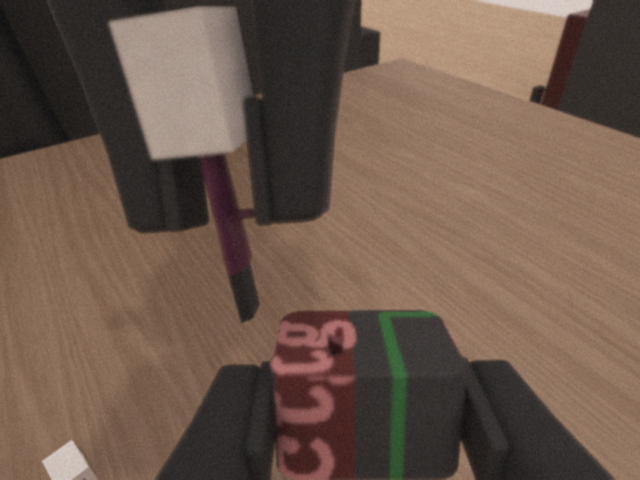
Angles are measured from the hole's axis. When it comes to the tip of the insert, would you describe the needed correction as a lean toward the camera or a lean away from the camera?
Toward

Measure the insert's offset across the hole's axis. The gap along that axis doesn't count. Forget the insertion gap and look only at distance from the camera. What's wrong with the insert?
Too far from the camera.

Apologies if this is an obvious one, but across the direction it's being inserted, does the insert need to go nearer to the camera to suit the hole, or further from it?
nearer

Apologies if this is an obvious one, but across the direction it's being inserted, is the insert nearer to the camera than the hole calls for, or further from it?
further

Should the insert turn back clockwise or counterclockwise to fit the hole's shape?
counterclockwise

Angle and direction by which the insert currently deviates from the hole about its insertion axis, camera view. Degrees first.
8° clockwise

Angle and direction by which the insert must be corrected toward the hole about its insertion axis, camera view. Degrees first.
8° counterclockwise

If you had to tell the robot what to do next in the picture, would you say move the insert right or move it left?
I'd say move it right.

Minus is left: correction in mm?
12 mm

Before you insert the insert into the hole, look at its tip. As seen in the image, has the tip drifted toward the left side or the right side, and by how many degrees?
The right side, 8 degrees

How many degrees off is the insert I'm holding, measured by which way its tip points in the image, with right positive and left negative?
8°

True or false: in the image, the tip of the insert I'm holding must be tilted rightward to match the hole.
False
